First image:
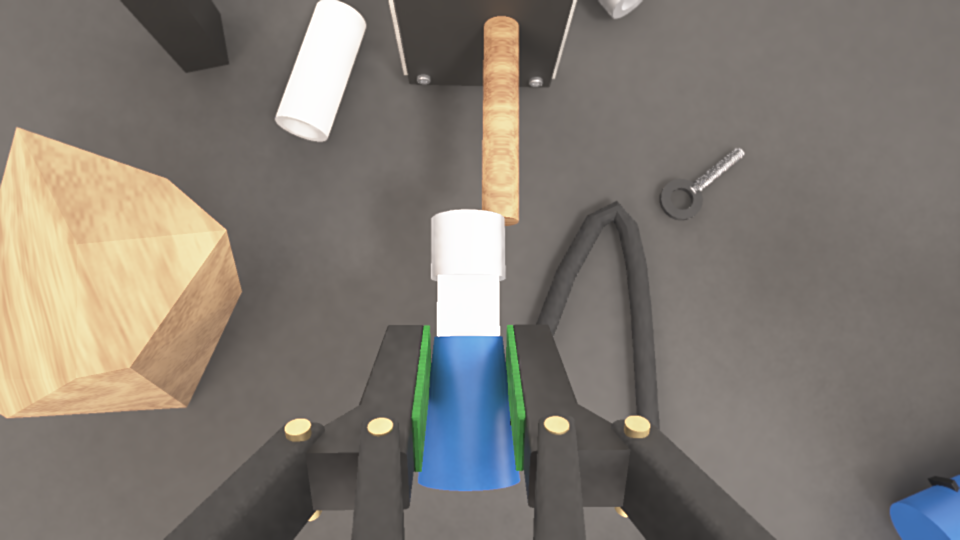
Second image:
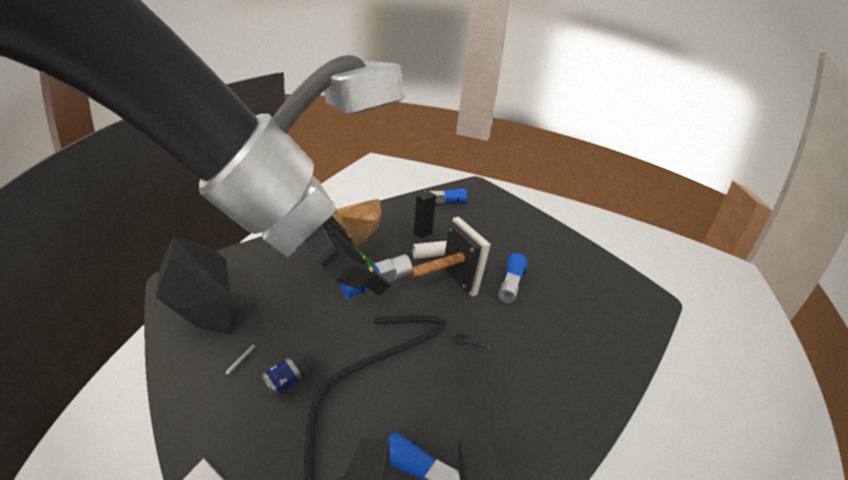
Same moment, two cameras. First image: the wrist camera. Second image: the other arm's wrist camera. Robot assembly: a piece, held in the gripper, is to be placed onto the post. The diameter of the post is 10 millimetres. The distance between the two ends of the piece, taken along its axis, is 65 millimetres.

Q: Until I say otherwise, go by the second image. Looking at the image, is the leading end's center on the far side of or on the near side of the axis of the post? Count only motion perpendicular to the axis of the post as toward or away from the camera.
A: Far side
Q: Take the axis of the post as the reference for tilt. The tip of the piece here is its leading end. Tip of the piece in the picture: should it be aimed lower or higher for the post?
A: lower
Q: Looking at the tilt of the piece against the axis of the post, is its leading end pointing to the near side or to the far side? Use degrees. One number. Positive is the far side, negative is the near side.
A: -0.7
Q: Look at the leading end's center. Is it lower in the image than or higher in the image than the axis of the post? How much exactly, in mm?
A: Higher, 9.2 mm
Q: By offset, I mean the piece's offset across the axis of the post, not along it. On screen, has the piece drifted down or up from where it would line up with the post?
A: Up
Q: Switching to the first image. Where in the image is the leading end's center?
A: (468,218)
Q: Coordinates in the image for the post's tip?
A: (500,221)
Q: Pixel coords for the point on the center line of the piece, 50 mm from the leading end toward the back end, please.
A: (468,414)
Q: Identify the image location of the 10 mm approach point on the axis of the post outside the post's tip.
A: (499,257)
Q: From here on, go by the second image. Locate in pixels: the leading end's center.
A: (407,264)
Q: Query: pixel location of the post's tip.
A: (412,272)
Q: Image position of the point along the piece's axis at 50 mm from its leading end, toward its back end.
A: (359,280)
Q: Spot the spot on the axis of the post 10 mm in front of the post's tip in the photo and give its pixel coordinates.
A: (402,275)
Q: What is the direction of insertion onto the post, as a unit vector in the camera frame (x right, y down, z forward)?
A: [0.86, -0.23, 0.45]
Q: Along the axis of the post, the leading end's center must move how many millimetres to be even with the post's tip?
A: 0.5 mm
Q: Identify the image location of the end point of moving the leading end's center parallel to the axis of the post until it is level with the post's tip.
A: (408,263)
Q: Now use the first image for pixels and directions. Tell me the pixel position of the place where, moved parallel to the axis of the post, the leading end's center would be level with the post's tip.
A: (468,216)
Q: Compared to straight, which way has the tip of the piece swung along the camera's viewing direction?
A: Toward the camera
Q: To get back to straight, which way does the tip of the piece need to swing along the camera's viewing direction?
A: Away from the camera
